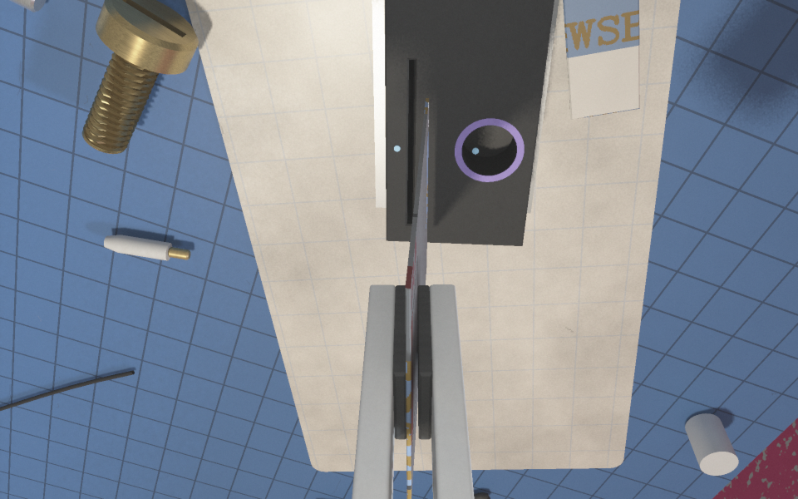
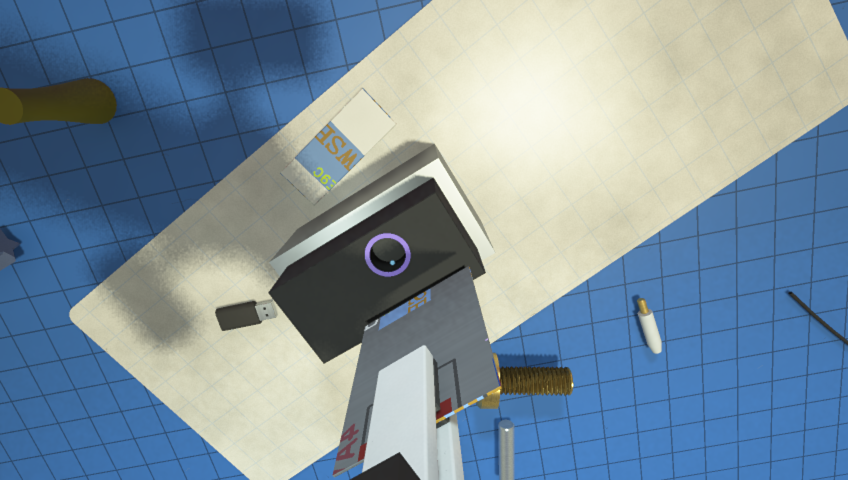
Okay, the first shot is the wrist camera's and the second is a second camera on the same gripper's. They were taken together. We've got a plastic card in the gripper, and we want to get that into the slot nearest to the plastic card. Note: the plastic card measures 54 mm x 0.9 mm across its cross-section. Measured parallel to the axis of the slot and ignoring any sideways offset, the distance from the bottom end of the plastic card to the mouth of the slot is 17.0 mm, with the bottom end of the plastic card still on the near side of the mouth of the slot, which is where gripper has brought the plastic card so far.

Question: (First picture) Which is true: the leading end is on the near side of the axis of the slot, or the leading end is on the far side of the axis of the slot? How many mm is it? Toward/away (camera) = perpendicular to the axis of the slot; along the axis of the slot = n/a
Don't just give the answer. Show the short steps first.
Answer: The first picture: leading end at (426, 187), slot at (410, 148)
The second picture: leading end at (416, 297), slot at (415, 295)
Let g be the gap along the axis, d the offset away from the first picture's camera, and s the offset to the right in the first picture
s ≈ 5.8 mm
In the first picture it looks 10.5 mm out along the axis: 0.42 g + 0.91 d - 0.03 s = 10.5
In the second picture it looks 0.8 mm out along the axis: 0.42 g - 0.45 d - 0.79 s = 0.8
Solving: g = 17.0 mm, d = 3.9 mm
=> Far side, 3.9 mm

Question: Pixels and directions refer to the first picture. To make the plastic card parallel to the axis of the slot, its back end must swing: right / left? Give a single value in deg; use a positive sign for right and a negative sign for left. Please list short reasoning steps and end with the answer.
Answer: Leading end at (426, 187)
50 mm back along its center line: (418, 290)
If it were straight, that would be at (419, 290)
The difference has a component of 1.2 px left
At about 4.41 px/mm, that's 1.2 / 4.41 = 0.3 mm
Its back end leans asin(0.3 / 50) = 0° that way
=> 0
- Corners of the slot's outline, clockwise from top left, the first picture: (408, 62), (415, 62), (412, 223), (406, 223)
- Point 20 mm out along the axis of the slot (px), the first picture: (407, 178)
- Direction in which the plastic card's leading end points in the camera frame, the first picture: [0.07, -0.55, 0.83]
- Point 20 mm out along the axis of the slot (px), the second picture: (414, 314)
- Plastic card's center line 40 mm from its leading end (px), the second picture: (415, 345)
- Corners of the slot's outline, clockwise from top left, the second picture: (367, 320), (462, 266), (464, 269), (369, 323)
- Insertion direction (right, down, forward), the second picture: [-0.01, -0.31, 0.95]
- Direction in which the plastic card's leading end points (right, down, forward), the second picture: [-0.01, -0.31, 0.95]
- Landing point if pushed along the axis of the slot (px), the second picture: (416, 282)
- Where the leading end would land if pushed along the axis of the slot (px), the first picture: (428, 161)
